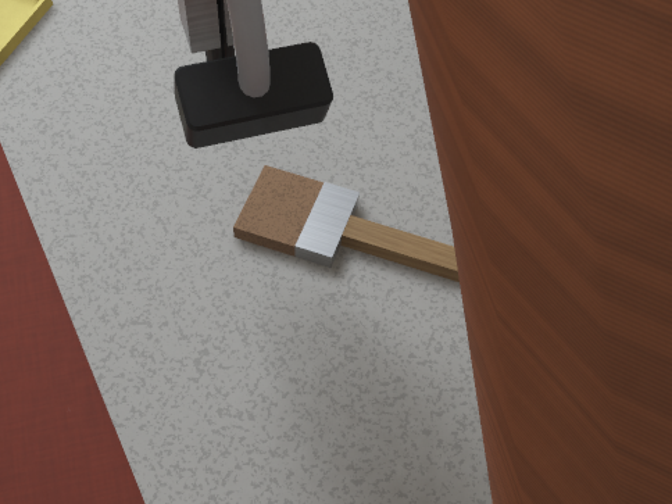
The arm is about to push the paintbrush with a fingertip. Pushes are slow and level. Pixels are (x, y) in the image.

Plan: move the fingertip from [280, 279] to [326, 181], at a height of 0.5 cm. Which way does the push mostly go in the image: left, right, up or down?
up

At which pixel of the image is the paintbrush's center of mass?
[349, 231]

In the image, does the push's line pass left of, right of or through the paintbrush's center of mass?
Left of it

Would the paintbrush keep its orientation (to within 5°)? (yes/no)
no
